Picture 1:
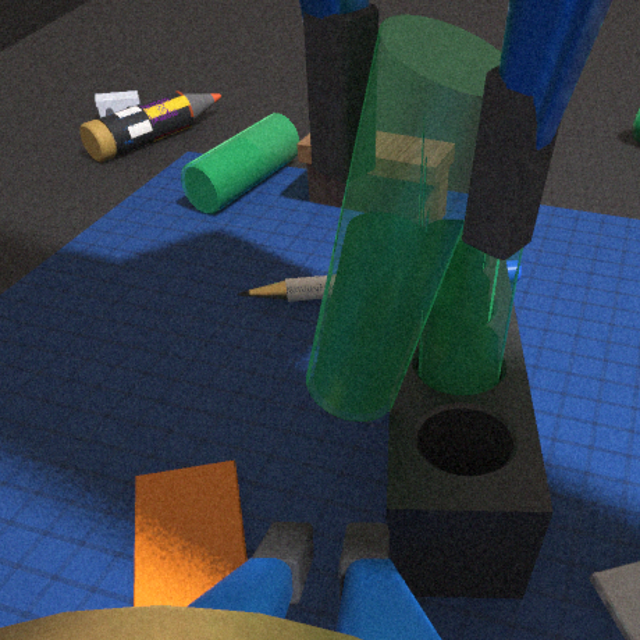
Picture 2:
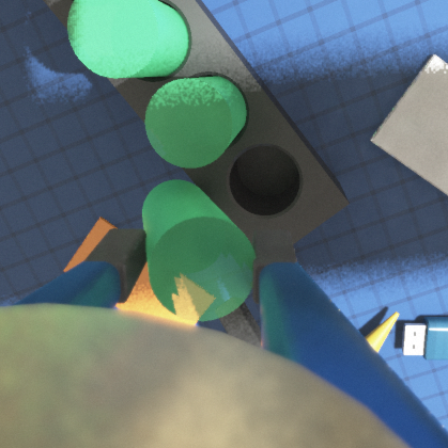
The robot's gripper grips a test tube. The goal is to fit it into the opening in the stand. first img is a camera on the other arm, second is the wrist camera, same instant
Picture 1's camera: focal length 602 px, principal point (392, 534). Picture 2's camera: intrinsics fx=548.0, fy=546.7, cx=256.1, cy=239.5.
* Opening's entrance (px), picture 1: (465, 437)
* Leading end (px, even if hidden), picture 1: (350, 388)
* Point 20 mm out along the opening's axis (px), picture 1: (474, 373)
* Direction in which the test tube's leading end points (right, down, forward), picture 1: [-0.27, 0.50, 0.83]
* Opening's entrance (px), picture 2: (264, 182)
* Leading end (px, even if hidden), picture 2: (176, 213)
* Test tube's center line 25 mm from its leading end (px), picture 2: (183, 226)
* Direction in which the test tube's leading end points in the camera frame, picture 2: [-0.22, -0.21, 0.95]
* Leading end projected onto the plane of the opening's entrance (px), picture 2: (180, 208)
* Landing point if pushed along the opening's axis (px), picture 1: (351, 407)
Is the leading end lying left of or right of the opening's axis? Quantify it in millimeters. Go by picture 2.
30.0 mm left
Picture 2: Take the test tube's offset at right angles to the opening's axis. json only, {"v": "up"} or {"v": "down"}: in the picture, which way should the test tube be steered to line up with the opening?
{"v": "up"}
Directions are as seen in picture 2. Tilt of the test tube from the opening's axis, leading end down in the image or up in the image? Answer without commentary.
Down
